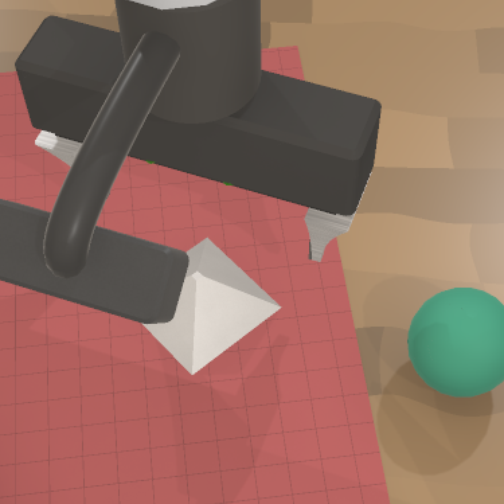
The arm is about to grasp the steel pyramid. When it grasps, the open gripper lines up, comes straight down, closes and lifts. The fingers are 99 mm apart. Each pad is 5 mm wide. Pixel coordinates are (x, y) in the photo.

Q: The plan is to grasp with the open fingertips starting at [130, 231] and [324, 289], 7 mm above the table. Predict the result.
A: It slips out of the fingers as they lift.
